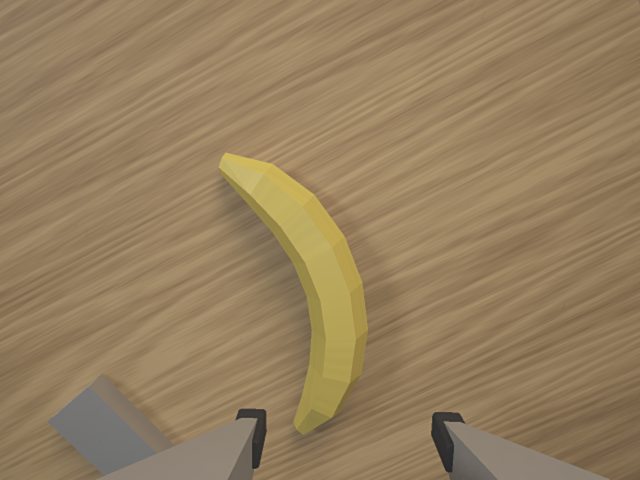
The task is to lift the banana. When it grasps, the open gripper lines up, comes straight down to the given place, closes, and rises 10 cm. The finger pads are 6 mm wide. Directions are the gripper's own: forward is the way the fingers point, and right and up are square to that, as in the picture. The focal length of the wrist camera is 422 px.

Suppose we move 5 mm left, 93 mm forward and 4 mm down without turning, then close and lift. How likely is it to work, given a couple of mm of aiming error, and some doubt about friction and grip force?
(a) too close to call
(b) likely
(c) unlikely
b
